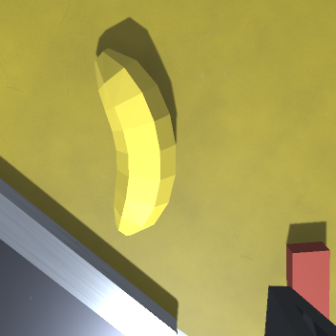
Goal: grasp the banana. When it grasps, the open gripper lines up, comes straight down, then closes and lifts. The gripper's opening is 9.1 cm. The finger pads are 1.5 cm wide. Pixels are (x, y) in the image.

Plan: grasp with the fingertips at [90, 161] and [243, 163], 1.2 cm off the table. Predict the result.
It's held firmly, and lifts cleanly.
